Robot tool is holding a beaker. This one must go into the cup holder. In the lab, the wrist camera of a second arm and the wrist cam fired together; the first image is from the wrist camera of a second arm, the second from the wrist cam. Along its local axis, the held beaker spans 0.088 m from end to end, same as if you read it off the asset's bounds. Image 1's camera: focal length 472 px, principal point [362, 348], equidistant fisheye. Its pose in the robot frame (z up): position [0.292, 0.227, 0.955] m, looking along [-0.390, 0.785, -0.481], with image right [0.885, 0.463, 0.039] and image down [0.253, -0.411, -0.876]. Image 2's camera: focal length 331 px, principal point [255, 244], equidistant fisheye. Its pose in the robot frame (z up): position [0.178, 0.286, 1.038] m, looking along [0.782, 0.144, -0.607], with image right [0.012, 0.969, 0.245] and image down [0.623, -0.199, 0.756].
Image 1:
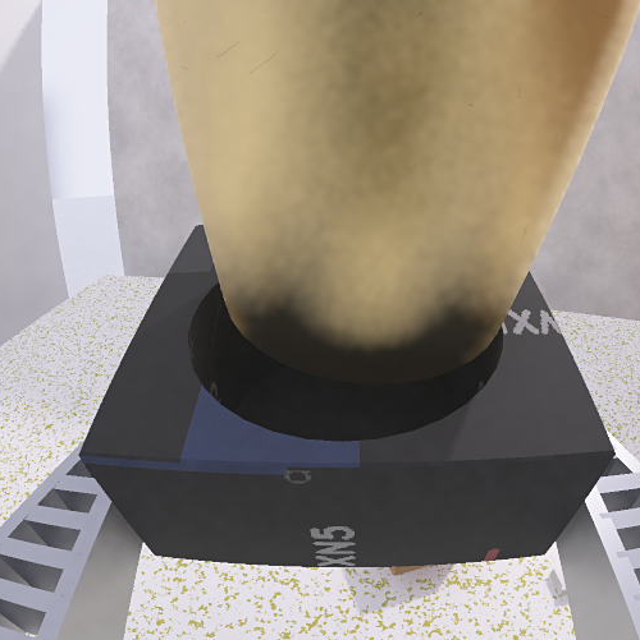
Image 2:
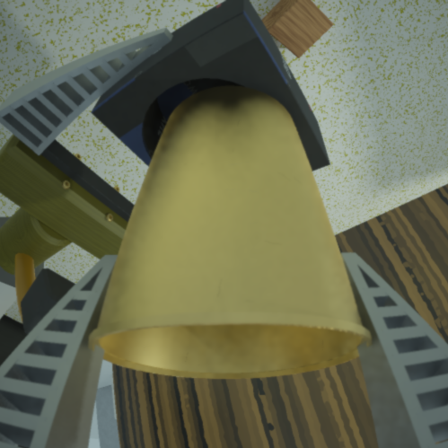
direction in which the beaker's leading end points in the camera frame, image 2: [-0.04, -0.86, 0.50]
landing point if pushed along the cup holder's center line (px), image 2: [230, 137]
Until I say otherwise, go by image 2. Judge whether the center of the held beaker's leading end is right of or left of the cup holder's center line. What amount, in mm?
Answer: right, 8.7 mm
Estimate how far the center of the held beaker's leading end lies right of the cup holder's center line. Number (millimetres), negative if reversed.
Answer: 8.7
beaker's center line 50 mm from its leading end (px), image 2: [229, 245]
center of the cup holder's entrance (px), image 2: [209, 138]
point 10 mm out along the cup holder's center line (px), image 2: [207, 154]
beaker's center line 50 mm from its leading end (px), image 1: [391, 8]
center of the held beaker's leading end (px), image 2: [230, 140]
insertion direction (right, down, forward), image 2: [-0.04, -0.82, 0.57]
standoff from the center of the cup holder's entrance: 2.2 mm
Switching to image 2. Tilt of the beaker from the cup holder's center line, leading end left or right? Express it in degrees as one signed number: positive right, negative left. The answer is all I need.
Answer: -0.7
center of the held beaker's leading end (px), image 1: [365, 280]
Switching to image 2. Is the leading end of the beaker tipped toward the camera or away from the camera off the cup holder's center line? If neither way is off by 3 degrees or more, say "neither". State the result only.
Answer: toward
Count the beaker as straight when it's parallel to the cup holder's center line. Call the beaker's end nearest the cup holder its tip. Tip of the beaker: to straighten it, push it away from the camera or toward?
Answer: Away
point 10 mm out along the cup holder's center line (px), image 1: [343, 267]
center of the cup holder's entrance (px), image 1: [344, 314]
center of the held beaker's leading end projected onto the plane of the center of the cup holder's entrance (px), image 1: [365, 289]
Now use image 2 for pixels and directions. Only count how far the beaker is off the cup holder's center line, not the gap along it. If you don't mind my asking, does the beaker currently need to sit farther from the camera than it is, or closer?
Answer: farther
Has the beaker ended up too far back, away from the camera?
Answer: No
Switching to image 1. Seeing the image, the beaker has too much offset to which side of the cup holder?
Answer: The right
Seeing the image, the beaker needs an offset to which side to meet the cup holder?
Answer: The left
